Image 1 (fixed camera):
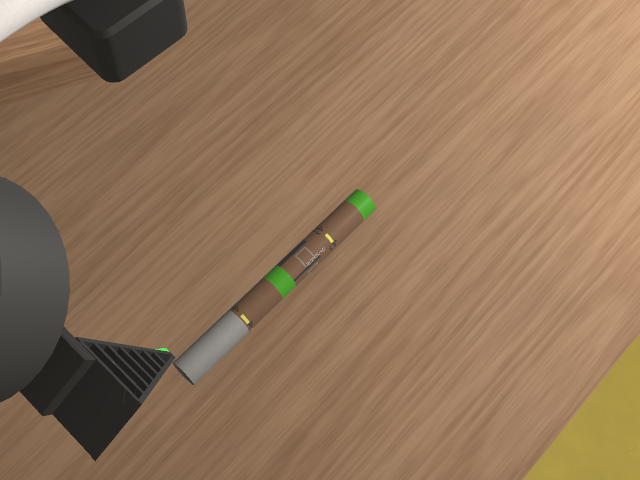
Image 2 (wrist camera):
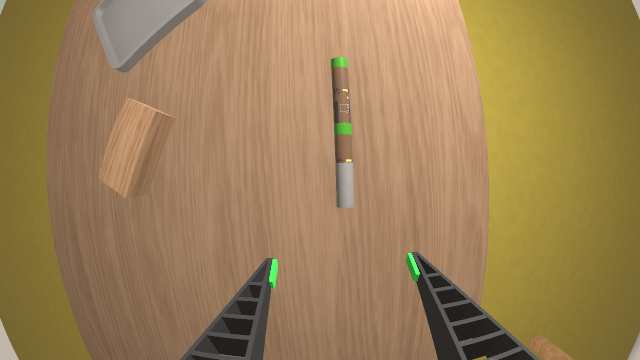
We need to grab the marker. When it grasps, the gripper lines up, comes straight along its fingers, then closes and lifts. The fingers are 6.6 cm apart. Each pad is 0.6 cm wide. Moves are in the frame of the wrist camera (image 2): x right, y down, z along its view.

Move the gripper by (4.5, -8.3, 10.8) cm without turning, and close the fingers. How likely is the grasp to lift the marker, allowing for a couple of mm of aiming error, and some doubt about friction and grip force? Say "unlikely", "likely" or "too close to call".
unlikely

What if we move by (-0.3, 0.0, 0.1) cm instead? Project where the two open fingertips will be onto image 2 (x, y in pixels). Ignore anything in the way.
(271, 261) and (399, 256)

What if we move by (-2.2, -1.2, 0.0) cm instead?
(235, 237) and (366, 235)
